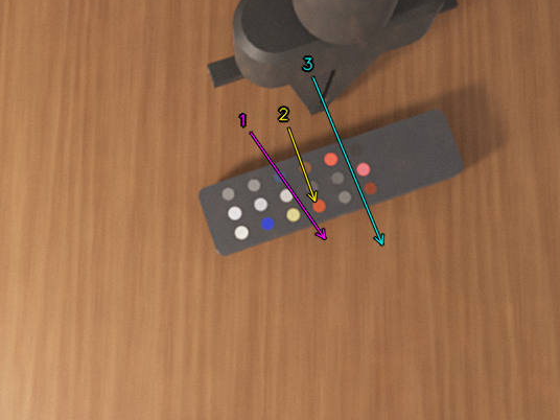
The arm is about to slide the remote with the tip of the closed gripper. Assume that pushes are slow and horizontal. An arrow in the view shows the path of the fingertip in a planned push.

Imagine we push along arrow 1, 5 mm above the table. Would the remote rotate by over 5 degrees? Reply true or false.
true
